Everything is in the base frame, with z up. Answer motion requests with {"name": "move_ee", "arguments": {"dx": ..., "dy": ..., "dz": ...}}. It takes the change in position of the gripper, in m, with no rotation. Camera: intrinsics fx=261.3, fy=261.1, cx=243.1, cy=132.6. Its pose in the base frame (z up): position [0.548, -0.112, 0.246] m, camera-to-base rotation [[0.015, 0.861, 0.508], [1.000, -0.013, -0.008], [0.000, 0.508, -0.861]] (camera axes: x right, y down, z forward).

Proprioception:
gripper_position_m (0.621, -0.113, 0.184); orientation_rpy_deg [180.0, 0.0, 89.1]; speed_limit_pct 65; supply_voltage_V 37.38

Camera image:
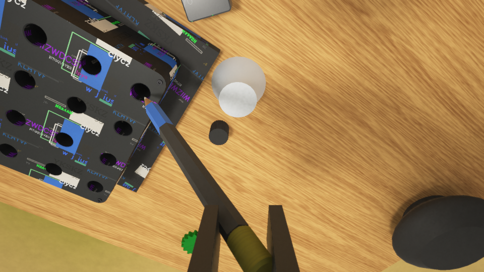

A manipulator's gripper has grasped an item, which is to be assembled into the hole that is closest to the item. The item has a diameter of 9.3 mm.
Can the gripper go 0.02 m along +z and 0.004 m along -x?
{"name": "move_ee", "arguments": {"dx": -0.004, "dy": 0.000, "dz": 0.020}}

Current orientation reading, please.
[180.0, 0.0, 89.1]

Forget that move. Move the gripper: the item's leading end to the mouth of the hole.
{"name": "move_ee", "arguments": {"dx": -0.001, "dy": -0.006, "dz": -0.008}}
